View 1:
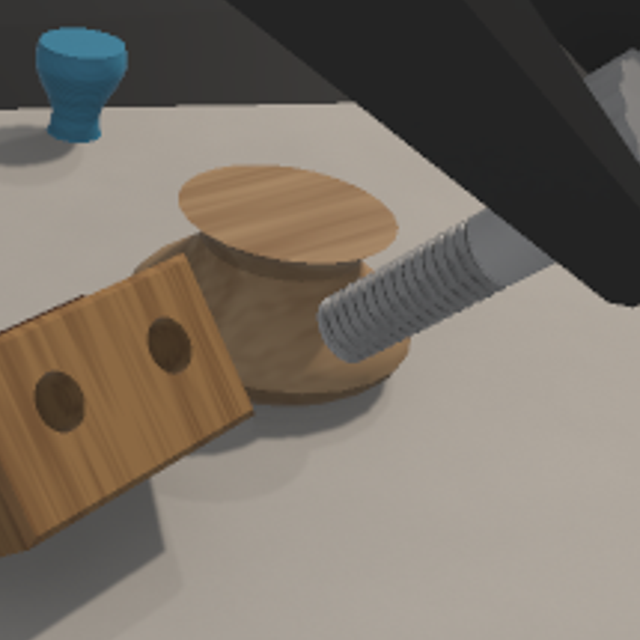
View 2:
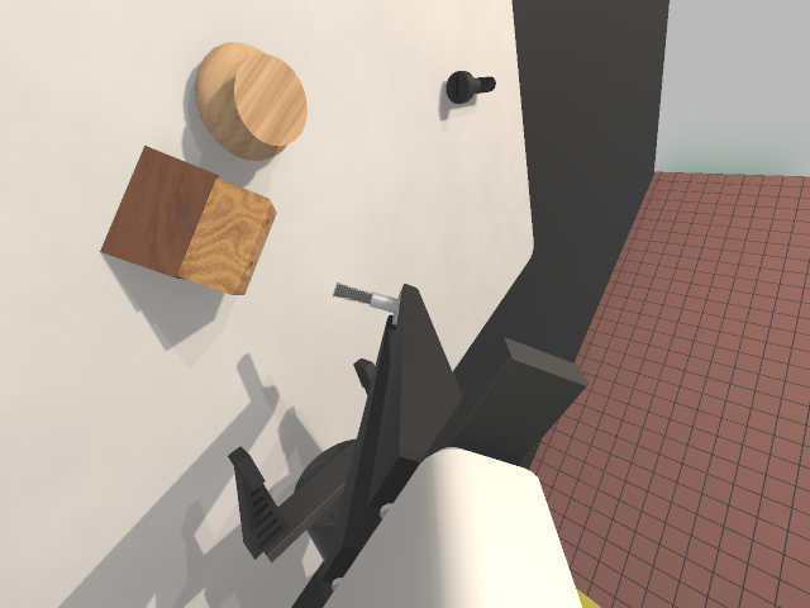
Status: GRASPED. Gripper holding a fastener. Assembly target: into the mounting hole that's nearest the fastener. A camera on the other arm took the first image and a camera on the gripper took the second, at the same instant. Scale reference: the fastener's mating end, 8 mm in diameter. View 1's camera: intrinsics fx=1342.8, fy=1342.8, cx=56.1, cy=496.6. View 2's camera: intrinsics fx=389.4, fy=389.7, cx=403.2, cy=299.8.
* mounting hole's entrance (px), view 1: (60, 401)
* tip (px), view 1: (341, 331)
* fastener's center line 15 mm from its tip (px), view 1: (454, 270)
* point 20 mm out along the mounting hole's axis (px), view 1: (161, 361)
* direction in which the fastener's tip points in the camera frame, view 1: [-0.60, 0.31, 0.74]
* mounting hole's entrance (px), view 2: (249, 269)
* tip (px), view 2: (334, 289)
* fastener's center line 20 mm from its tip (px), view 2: (372, 299)
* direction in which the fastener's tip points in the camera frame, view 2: [-0.96, -0.27, -0.09]
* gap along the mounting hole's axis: 41.5 mm
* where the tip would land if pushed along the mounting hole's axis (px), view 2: (255, 259)
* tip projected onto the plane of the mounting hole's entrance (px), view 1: (102, 418)
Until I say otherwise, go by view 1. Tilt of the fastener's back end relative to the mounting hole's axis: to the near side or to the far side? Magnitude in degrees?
4 degrees to the far side
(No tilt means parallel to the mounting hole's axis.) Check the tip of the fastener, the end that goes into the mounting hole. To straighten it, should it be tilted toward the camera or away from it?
Away from it
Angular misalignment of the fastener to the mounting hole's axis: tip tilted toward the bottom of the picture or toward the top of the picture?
down
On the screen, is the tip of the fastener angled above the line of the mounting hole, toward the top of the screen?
No
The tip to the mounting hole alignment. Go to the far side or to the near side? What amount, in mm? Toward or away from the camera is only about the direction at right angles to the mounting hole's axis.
5.7 mm to the near side
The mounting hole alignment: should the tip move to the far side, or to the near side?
near side
